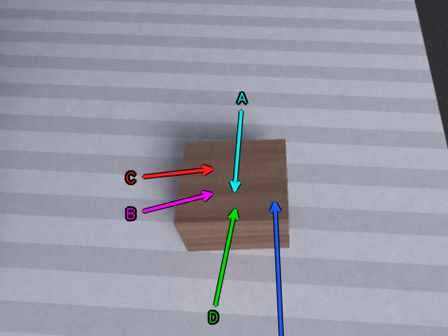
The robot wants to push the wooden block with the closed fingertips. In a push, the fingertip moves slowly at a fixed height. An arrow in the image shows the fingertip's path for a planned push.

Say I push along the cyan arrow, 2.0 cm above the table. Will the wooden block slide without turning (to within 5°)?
Yes.
